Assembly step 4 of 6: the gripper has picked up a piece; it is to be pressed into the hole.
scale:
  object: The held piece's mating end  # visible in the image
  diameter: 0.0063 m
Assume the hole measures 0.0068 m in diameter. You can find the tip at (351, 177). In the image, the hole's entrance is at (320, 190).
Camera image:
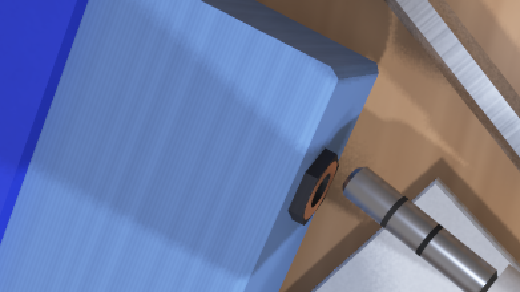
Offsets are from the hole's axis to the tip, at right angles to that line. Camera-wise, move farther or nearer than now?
Farther
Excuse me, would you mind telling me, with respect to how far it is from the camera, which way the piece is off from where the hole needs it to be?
Too near the camera
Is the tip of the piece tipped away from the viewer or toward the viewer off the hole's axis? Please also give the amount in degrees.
5° away
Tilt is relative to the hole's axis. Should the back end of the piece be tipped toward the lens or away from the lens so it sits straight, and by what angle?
Away from the lens, 5°
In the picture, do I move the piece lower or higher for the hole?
Move it lower in the picture.
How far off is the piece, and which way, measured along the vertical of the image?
4.3 mm toward the top
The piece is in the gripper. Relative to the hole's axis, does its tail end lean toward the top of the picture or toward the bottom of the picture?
down
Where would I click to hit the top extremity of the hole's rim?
(329, 172)
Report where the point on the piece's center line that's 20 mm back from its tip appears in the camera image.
(443, 251)
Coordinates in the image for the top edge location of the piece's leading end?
(359, 167)
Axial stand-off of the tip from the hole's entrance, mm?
4.0 mm
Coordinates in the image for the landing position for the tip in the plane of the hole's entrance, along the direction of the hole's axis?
(329, 166)
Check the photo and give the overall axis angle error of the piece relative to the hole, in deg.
13
